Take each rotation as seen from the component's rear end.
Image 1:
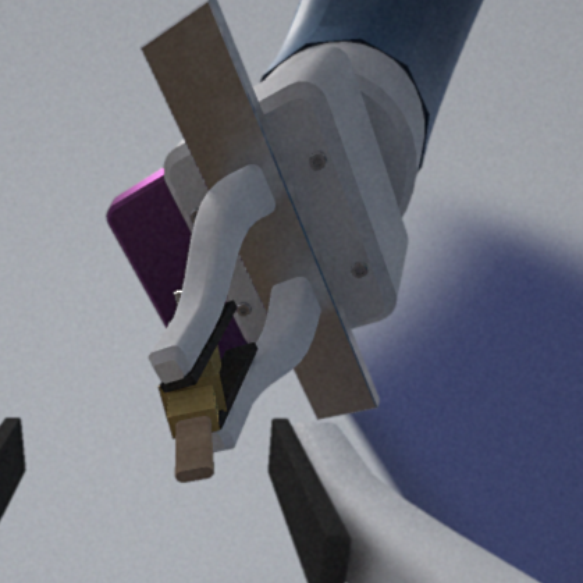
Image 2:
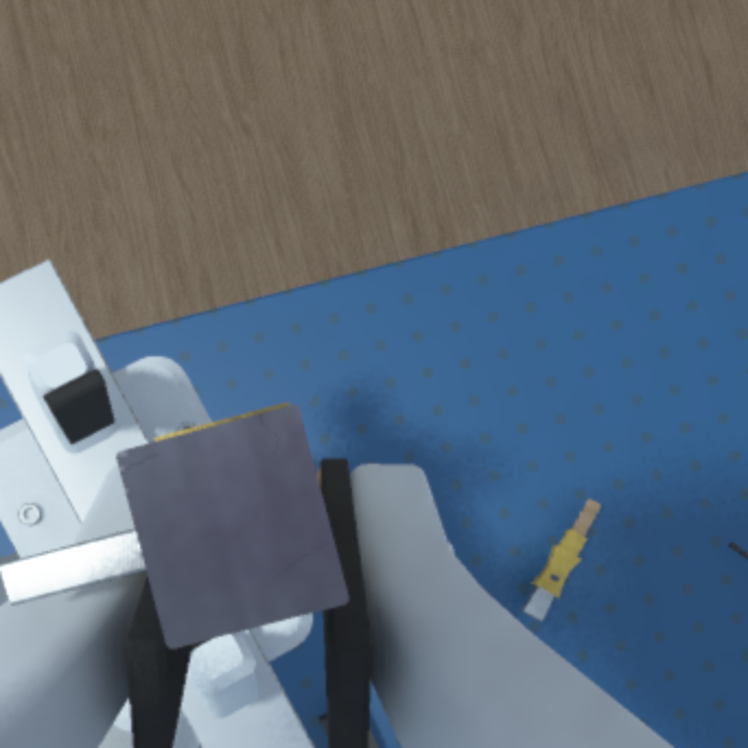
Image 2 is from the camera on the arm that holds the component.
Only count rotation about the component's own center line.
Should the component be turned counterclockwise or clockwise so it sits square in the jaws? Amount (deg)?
Clockwise, 15°

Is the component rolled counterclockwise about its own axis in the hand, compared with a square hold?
Yes
